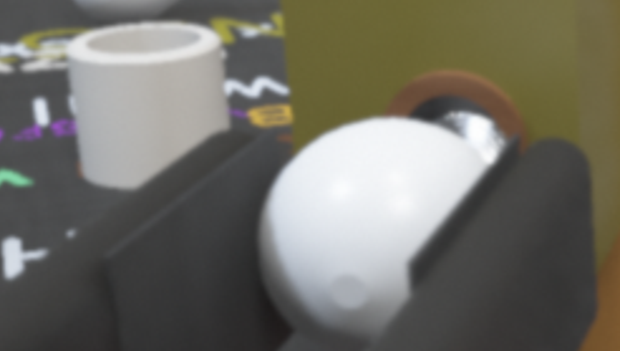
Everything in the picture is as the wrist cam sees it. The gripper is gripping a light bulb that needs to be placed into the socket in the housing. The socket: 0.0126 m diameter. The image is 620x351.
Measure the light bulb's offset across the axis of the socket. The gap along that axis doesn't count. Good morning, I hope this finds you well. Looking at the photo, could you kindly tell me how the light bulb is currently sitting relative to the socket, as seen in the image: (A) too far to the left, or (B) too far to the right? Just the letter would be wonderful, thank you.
B
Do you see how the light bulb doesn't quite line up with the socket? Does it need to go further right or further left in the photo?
It needs to go further left.
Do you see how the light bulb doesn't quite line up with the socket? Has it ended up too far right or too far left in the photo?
It's ended up too far right.
